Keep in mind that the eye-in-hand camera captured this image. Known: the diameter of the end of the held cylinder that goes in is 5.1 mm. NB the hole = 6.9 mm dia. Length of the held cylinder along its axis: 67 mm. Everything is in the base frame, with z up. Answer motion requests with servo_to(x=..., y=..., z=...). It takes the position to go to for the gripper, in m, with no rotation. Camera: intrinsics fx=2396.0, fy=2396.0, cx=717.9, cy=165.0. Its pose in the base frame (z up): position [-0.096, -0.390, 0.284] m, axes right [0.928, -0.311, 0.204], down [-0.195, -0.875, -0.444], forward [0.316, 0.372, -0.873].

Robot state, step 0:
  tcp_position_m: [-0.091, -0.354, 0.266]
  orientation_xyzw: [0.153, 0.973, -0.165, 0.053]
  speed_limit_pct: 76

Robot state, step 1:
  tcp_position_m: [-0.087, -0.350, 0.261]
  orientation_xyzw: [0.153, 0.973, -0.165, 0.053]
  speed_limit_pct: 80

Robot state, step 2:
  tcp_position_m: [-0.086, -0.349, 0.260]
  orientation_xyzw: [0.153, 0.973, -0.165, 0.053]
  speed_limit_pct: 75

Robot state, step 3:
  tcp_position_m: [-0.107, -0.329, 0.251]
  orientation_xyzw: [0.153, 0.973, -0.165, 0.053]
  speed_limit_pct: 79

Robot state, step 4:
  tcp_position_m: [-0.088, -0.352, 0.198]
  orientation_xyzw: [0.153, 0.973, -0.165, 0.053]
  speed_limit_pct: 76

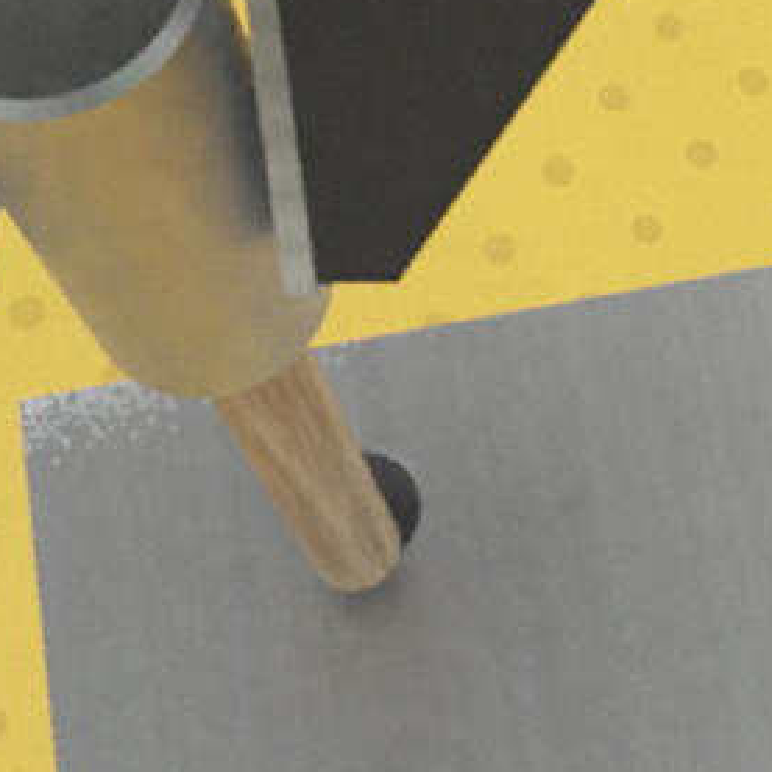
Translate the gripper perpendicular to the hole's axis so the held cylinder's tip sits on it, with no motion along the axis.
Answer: servo_to(x=-0.087, y=-0.349, z=0.198)

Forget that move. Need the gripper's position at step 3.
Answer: [-0.107, -0.329, 0.251]

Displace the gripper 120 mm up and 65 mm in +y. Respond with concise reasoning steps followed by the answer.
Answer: Now at [-0.088, -0.352, 0.198]
Move by [0.000, 0.065, 0.120]
x: -0.088 + 0.000 = -0.088
y: -0.352 + 0.065 = -0.287
z: 0.198 + 0.120 = 0.318
Answer: servo_to(x=-0.088, y=-0.287, z=0.318)
